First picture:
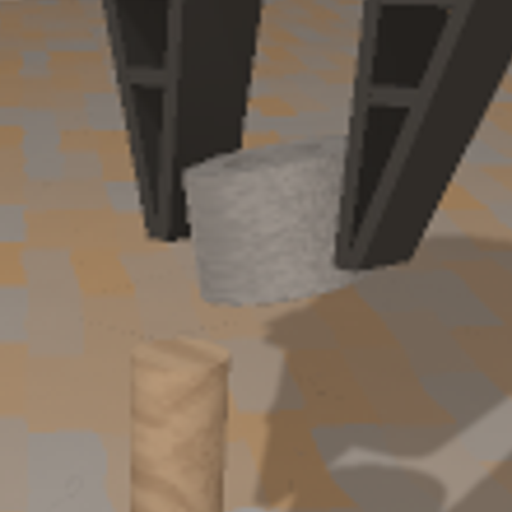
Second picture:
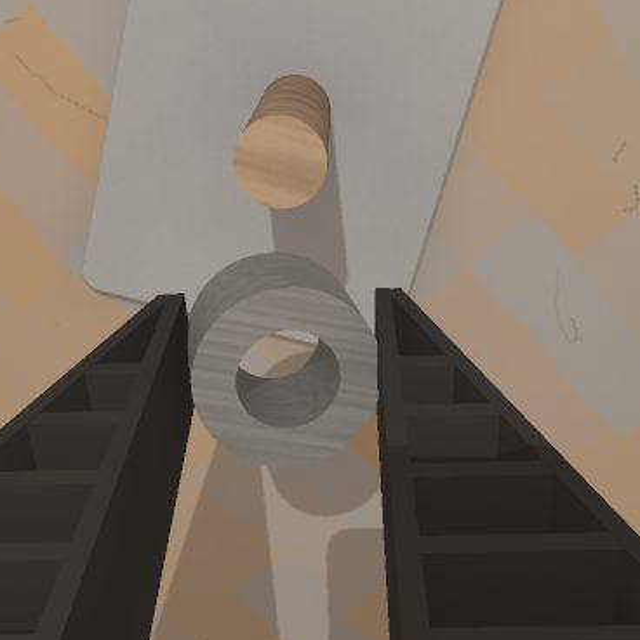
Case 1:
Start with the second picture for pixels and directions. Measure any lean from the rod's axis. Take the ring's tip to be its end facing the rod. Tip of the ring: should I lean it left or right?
Right.
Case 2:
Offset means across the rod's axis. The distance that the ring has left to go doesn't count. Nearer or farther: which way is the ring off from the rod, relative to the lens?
Farther
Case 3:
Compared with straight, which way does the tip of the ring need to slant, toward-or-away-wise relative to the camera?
Toward the camera
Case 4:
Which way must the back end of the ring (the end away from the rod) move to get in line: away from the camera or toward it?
Away from the camera
